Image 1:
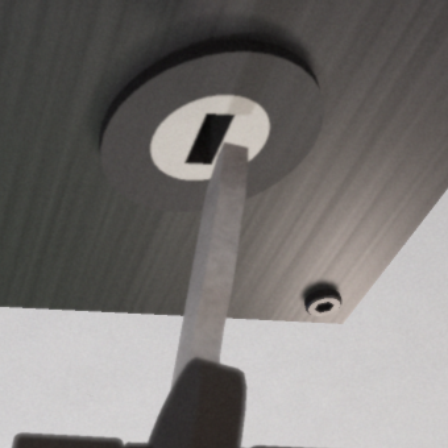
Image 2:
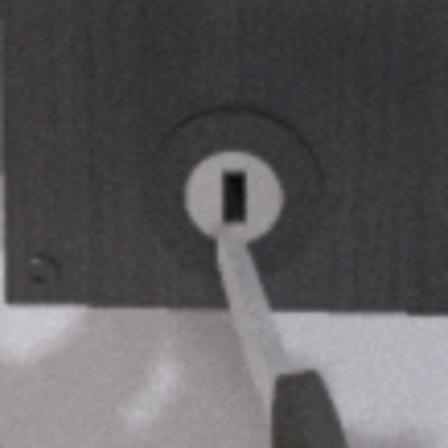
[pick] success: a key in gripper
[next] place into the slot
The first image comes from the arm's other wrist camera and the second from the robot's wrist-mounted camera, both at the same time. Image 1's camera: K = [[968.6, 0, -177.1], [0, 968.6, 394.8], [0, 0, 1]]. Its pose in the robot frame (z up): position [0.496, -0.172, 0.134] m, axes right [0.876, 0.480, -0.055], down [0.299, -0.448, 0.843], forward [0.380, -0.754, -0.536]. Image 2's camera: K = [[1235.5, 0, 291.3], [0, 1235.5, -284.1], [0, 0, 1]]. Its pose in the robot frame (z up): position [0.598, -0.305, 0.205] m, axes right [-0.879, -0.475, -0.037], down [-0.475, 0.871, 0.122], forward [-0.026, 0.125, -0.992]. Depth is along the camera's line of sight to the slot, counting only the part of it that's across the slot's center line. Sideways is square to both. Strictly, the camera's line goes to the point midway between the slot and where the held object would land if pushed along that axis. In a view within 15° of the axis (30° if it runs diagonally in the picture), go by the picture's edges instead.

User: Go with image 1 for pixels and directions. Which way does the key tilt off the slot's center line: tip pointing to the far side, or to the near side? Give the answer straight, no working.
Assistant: far side
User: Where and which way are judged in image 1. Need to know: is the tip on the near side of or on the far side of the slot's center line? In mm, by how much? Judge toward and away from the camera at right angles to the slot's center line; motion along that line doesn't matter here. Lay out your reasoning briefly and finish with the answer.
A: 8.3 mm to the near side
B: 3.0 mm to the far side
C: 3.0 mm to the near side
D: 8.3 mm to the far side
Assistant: Image 1: tip at [232, 152], slot at [209, 139]
Image 2: tip at [226, 246], slot at [233, 197]
Let g be the gap along the axis, d the offset away from image 1's camera, and s the offset to the right in image 1
s ≈ 2.1 mm
In image 1 it looks 2.1 mm out along the axis: 0.71 g + 0.7 d - 0.01 s = 2.1
In image 2 it looks 6.1 mm out along the axis: 0.48 g - 0.7 d + 0.53 s = 6.1
Solving: g = 6.0 mm, d = -3.0 mm
=> C
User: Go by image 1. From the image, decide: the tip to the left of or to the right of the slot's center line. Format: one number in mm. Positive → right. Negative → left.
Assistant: 2.1
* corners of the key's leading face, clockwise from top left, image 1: [224, 141], [248, 147], [241, 162], [217, 156]
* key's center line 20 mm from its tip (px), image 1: [211, 282]
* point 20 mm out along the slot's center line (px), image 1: [238, 271]
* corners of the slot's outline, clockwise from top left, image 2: [221, 170], [245, 170], [245, 224], [221, 224]
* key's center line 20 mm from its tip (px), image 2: [259, 341]
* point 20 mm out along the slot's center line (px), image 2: [219, 281]
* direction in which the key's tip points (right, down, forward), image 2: [-0.24, -0.14, 0.96]
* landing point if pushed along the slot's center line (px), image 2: [230, 222]
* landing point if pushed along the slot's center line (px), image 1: [223, 115]
